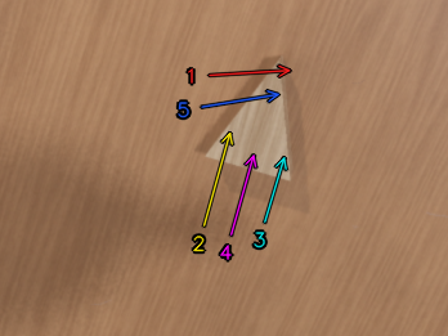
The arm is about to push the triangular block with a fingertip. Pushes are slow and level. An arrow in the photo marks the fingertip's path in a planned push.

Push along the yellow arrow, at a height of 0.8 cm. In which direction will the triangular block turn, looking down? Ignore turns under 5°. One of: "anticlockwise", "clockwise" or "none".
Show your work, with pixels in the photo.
The push goes from (204, 226) to (229, 133).
In the photo, it goes mostly up.
The center of mass is at (260, 128).
The push's line passes left of the center of mass.
Pushing up, left of the center of mass, turns it clockwise.
Answer: clockwise
